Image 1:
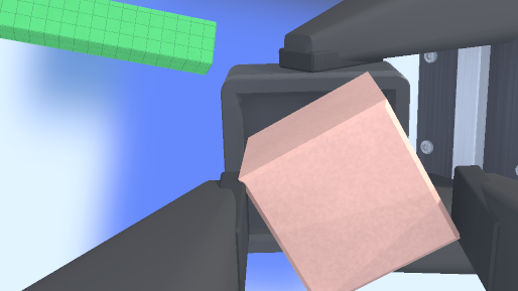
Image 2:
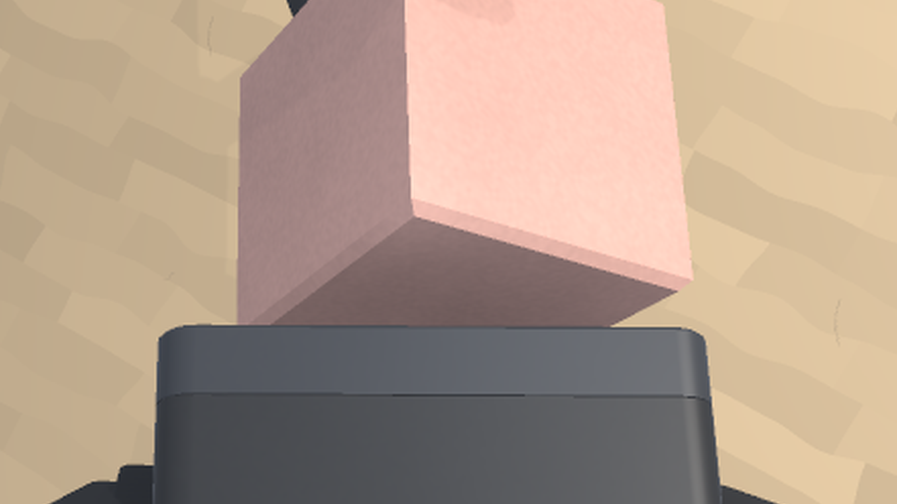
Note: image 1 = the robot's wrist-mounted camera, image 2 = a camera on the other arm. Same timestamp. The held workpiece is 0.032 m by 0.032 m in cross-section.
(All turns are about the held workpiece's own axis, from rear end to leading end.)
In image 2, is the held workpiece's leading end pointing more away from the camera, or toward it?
Toward
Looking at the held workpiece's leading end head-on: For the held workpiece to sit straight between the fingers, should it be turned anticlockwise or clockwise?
Anticlockwise
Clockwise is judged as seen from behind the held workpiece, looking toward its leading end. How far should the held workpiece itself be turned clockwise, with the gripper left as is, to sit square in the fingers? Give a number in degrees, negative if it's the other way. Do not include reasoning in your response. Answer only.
+28.4
